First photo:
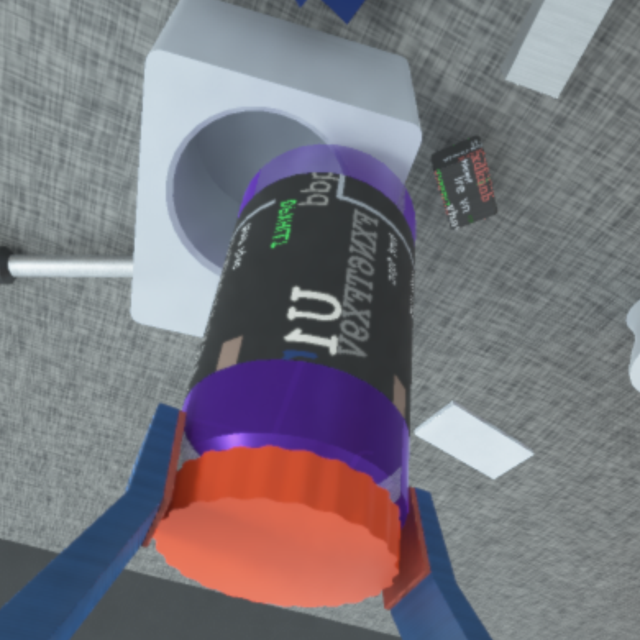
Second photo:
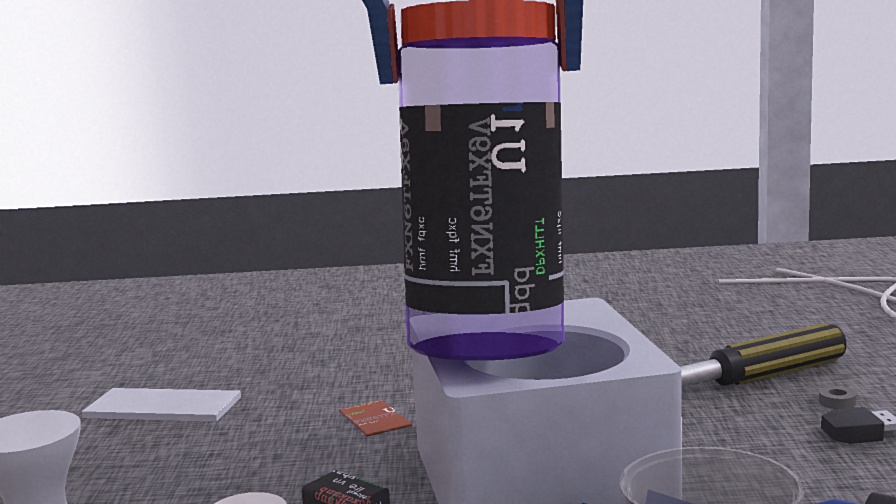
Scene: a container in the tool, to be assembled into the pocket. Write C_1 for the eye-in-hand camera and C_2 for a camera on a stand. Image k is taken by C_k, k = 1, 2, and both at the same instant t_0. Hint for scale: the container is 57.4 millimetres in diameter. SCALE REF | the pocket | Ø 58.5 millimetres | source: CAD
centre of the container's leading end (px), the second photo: (485, 345)
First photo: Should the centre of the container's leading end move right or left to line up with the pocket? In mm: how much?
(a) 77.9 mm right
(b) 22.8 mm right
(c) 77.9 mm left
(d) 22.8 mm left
d
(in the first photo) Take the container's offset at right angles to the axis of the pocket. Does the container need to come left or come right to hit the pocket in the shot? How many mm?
Left, 22.8 mm
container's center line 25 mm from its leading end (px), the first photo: (319, 276)
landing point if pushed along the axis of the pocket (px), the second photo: (486, 358)
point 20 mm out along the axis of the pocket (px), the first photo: (254, 239)
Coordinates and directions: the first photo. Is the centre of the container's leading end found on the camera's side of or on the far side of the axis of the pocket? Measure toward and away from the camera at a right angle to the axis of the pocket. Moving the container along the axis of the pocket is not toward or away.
far side
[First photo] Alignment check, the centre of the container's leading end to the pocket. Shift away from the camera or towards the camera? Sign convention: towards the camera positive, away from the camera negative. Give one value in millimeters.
1.0
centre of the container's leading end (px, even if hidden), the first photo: (327, 226)
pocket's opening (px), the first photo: (259, 207)
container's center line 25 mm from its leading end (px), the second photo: (484, 277)
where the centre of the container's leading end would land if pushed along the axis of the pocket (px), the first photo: (327, 218)
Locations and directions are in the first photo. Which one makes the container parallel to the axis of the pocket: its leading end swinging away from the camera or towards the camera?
away
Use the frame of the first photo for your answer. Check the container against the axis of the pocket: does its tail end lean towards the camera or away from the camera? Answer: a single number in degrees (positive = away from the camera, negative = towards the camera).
7
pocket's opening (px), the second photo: (544, 350)
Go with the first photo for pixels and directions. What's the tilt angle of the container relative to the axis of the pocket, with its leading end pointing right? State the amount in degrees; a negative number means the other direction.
4
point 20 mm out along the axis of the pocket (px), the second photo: (543, 298)
